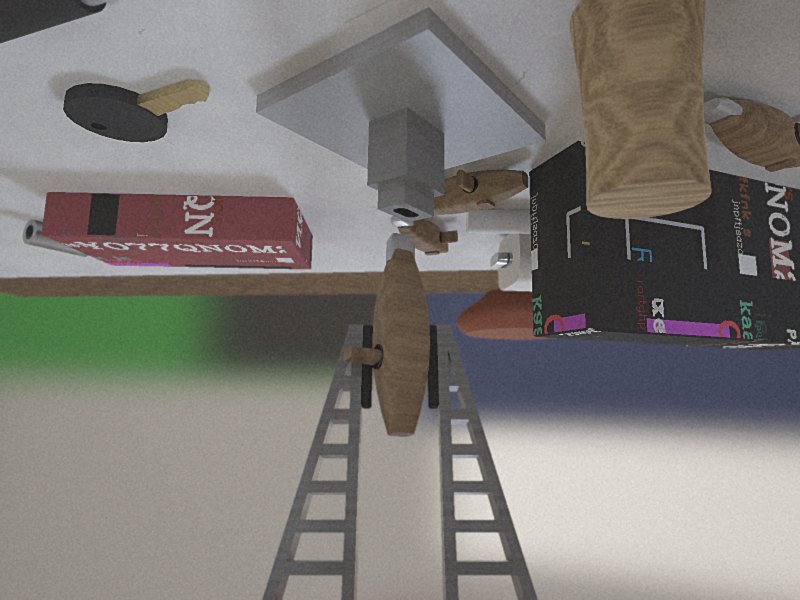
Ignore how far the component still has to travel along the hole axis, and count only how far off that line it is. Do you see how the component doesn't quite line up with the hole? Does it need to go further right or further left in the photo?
It needs to go further right.
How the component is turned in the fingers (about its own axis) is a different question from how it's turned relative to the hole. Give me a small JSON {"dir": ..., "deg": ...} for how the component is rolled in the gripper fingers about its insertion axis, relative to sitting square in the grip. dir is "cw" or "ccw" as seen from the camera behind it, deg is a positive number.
{"dir": "cw", "deg": 26}
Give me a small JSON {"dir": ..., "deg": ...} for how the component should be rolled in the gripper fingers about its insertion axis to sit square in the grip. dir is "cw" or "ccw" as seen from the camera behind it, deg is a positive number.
{"dir": "ccw", "deg": 26}
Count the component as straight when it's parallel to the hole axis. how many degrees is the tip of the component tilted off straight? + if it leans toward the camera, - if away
-15°
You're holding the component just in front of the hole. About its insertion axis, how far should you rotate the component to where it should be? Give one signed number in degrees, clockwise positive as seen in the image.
+27°
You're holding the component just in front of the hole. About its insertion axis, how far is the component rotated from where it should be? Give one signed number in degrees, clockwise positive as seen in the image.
-27°
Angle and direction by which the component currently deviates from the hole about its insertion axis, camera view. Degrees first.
27° counterclockwise
